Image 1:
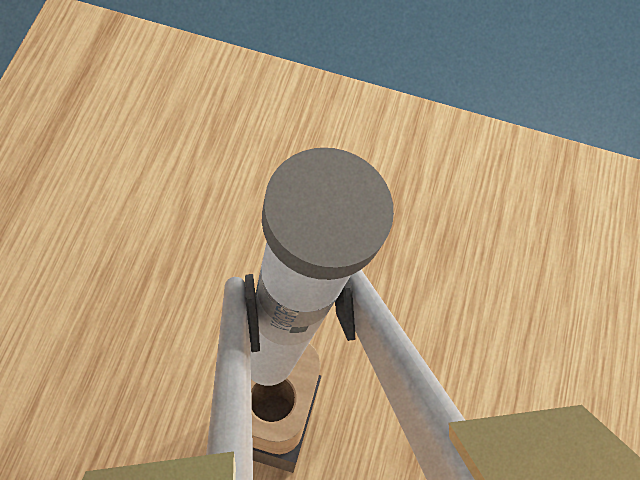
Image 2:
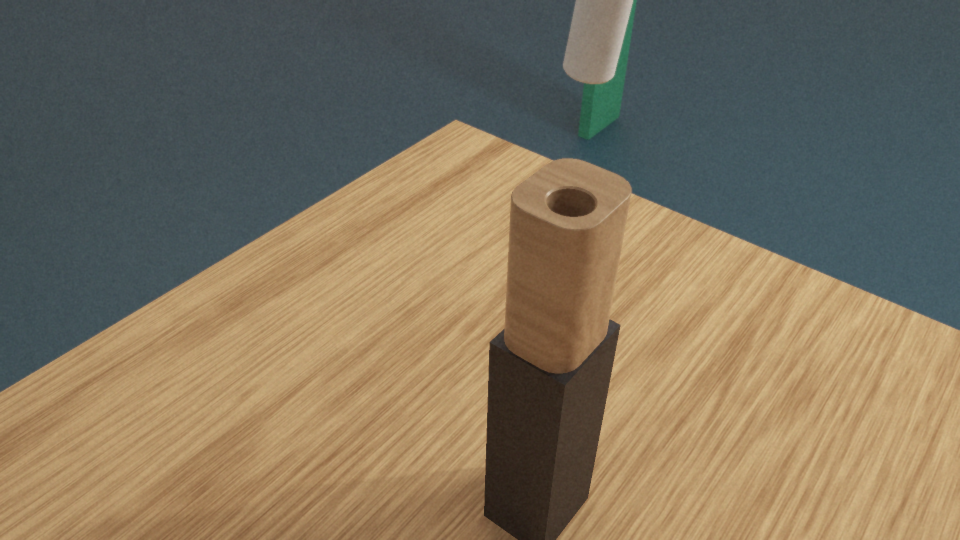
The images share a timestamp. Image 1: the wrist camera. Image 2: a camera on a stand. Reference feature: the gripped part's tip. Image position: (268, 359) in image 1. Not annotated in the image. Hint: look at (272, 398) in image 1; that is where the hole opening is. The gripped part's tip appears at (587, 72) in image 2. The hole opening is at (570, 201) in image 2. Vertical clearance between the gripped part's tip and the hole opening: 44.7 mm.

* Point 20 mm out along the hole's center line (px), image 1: (270, 390)
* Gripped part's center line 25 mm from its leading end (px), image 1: (275, 342)
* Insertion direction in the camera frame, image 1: [-0.06, 0.36, 0.93]
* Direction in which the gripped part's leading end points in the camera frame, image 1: [-0.16, 0.36, 0.92]
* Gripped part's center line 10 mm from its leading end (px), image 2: (594, 41)
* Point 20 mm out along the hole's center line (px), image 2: (576, 150)
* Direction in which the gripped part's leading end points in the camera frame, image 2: [-0.11, 0.73, 0.67]
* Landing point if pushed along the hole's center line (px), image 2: (574, 192)
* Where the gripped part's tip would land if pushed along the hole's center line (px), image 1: (271, 383)

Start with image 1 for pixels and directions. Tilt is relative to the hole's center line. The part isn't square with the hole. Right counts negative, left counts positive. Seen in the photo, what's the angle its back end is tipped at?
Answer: -6°

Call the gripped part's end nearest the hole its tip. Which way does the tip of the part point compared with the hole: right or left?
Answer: Left

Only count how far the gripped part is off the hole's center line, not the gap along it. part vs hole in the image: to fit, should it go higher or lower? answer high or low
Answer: low

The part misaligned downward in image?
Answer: No

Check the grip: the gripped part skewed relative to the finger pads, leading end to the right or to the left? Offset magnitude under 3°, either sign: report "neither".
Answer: Left

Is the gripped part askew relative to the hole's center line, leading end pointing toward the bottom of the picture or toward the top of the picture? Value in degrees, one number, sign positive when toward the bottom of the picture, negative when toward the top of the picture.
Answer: 0

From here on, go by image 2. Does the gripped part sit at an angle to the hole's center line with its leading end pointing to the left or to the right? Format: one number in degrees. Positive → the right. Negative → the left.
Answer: -6
